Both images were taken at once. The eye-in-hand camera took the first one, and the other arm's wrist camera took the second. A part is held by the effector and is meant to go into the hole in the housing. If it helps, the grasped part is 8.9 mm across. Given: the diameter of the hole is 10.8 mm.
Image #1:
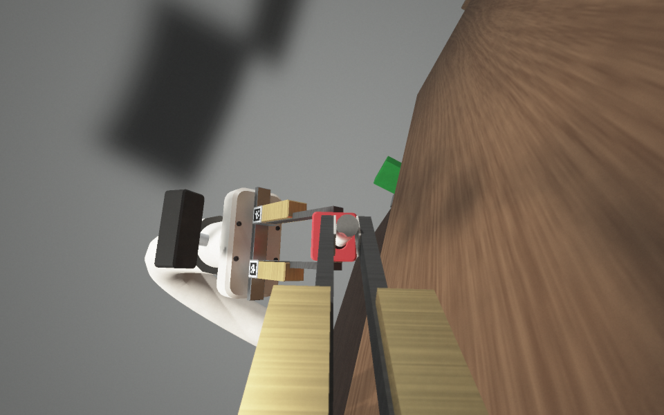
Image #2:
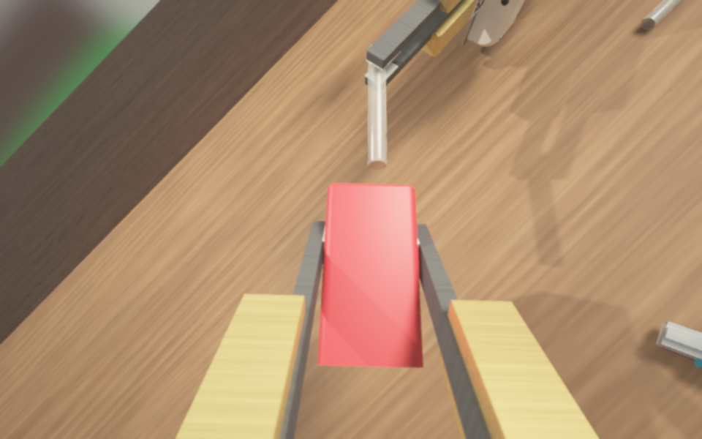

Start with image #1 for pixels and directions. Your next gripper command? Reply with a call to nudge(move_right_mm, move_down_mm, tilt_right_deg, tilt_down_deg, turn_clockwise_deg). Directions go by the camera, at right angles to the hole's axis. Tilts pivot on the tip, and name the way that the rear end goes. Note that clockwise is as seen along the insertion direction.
nudge(0.0, -0.3, 0, 0, 0)
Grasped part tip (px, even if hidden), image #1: [340, 239]
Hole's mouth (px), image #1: [339, 241]
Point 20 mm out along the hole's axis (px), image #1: [340, 239]
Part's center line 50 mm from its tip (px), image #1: [344, 231]
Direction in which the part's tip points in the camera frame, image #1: [-0.01, 0.17, 0.99]
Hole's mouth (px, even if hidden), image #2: [376, 203]
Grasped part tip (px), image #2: [377, 165]
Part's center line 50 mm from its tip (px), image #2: [376, 80]
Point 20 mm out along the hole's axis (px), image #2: [376, 163]
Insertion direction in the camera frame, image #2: [-0.03, 0.94, -0.34]
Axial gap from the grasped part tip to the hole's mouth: 19 mm
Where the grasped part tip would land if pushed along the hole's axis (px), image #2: [377, 203]
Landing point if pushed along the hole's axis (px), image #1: [339, 241]
